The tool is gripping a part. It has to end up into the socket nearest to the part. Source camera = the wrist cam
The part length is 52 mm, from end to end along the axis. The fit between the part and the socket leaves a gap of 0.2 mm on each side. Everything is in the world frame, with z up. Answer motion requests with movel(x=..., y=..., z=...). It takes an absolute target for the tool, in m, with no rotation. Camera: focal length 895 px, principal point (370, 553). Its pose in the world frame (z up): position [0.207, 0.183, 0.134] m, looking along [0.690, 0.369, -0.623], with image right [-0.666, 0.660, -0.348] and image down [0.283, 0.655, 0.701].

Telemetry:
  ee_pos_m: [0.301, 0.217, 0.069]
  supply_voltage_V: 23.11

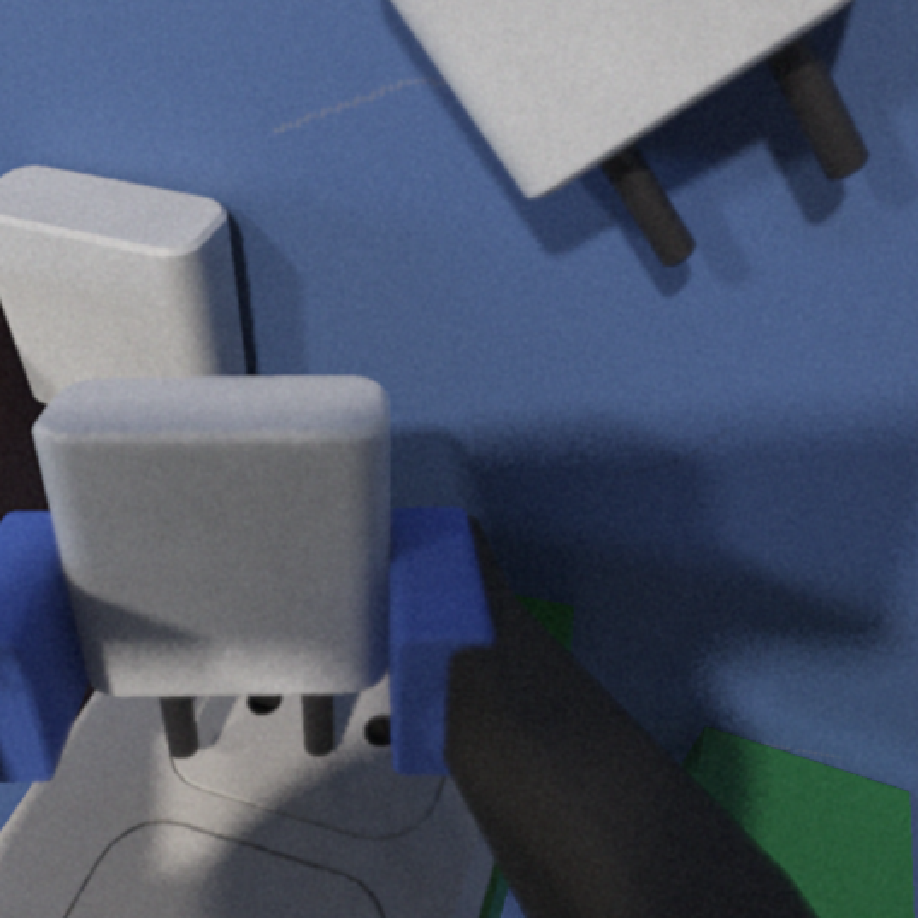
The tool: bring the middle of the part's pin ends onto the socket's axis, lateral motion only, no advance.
movel(x=0.296, y=0.221, z=0.059)
